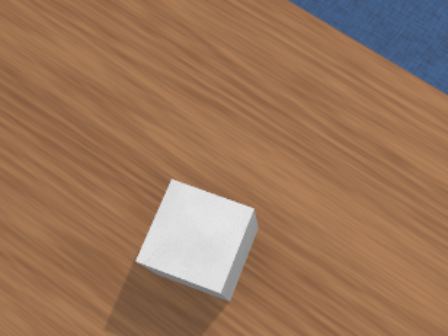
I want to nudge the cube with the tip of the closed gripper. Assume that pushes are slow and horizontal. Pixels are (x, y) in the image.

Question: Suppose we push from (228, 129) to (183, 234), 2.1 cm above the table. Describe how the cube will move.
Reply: It slides, and turns counterclockwise by about 20° (seen from above).
